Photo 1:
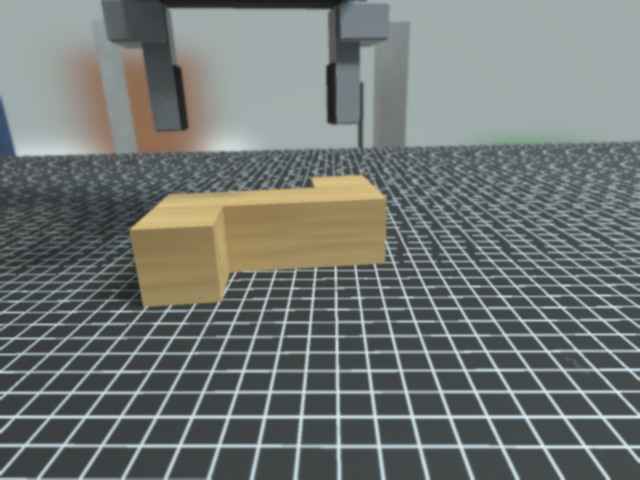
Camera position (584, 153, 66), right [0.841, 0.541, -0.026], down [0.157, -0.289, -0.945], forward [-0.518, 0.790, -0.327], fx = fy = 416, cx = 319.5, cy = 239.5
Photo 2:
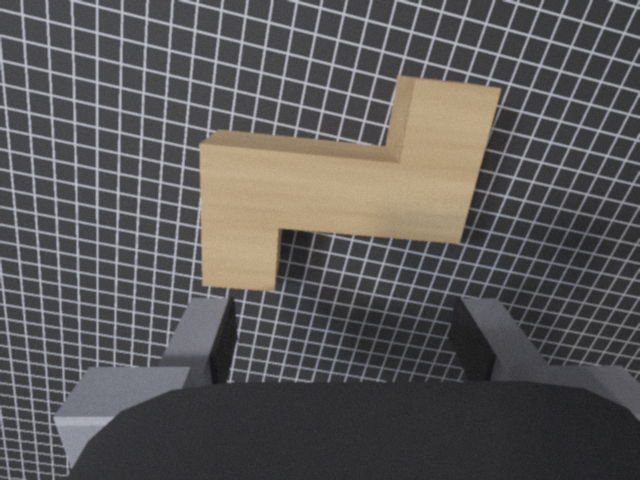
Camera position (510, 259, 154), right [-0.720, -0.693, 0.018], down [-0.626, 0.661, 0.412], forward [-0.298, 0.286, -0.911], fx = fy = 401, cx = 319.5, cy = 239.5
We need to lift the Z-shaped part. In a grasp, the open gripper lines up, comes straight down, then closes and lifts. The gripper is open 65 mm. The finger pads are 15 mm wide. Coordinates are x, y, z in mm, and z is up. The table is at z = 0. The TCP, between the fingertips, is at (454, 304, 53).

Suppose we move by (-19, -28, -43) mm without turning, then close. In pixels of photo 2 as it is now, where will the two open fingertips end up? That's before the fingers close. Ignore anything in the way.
(339, 236) and (502, 236)

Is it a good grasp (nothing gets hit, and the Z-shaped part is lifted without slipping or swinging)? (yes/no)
no

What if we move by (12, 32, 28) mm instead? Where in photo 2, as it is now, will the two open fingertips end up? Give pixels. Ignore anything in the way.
(98, 436) and (357, 434)

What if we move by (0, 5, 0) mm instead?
(226, 327) and (438, 327)

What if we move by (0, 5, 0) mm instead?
(226, 327) and (439, 326)

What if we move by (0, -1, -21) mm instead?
(248, 280) and (433, 280)

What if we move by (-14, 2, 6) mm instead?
(266, 359) and (481, 359)

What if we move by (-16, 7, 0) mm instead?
(263, 359) and (466, 359)

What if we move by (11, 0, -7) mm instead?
(211, 283) and (421, 283)
